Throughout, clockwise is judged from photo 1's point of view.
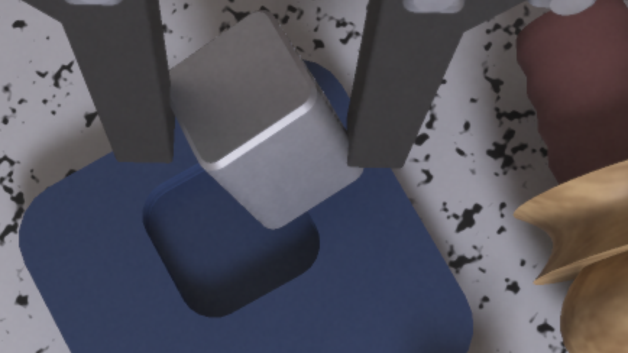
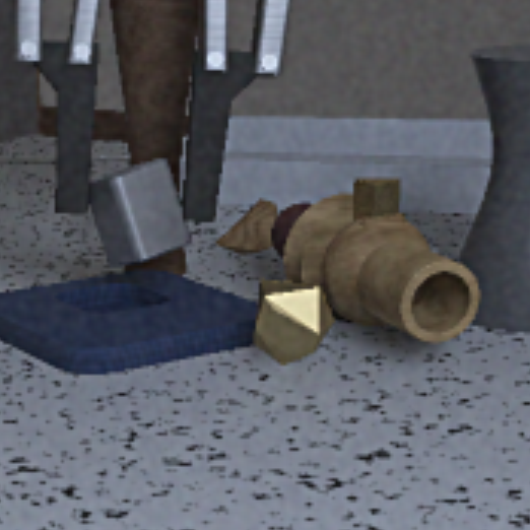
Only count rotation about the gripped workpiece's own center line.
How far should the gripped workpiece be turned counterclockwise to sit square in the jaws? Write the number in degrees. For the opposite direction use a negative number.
-27
